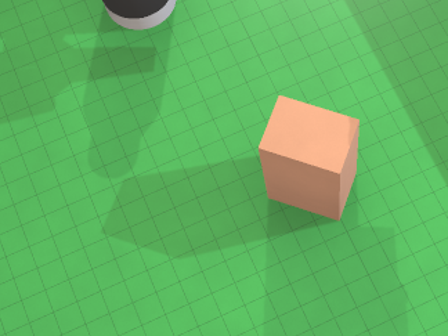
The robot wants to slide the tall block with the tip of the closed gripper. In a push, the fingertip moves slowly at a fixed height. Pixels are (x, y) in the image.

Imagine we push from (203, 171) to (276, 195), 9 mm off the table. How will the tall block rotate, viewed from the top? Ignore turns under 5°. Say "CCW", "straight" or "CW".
CCW
